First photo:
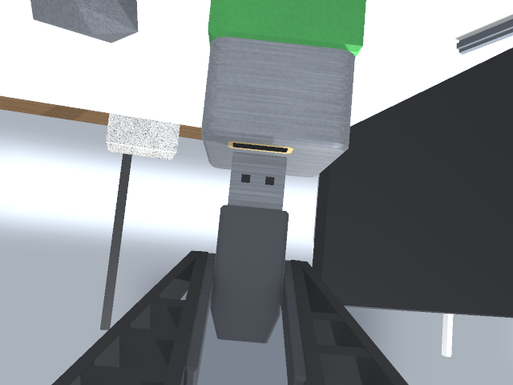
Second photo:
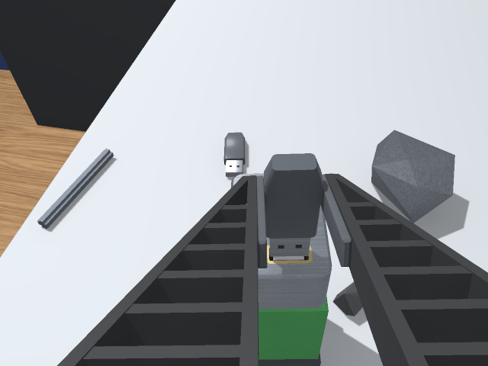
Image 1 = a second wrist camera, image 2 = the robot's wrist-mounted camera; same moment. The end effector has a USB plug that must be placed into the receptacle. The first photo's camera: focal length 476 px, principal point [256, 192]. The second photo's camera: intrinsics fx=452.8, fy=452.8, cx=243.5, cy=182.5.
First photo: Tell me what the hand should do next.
It's lined up and straight, so push it straight in.
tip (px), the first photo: [259, 156]
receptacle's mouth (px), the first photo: [260, 147]
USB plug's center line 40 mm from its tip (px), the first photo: [242, 338]
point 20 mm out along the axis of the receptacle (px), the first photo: [251, 236]
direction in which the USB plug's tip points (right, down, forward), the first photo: [0.09, -0.99, 0.12]
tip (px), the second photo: [288, 250]
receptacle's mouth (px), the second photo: [288, 253]
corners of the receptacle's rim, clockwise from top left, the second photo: [268, 247], [307, 247], [309, 260], [269, 260]
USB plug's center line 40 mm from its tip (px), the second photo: [294, 161]
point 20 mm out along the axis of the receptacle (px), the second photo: [291, 215]
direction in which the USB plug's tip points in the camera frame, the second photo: [0.04, 0.66, 0.75]
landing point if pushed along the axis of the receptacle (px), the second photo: [288, 254]
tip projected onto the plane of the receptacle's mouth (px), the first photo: [260, 147]
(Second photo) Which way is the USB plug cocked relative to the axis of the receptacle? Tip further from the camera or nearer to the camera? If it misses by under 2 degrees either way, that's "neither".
neither
